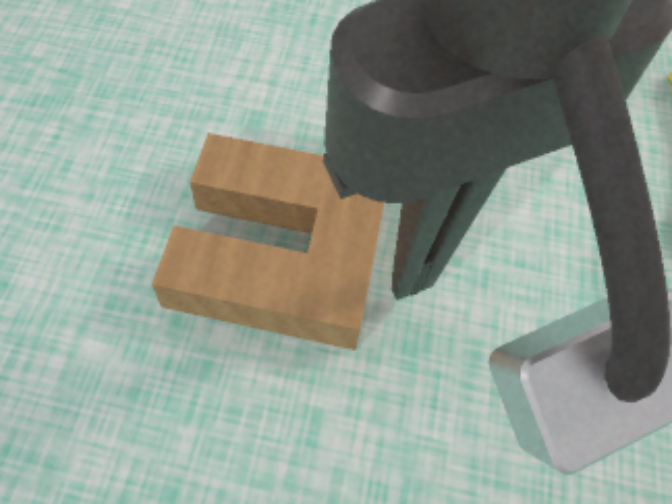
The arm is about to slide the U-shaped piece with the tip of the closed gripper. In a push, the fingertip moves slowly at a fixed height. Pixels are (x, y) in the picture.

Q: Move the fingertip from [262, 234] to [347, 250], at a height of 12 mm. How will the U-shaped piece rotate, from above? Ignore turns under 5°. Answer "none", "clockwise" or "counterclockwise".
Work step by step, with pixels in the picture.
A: In the picture, it goes mostly right.
The center of mass is at [285, 238].
The push's line passes through the center of mass.
Pushing right, through the center of mass, slides it with almost no turn.
Answer: none
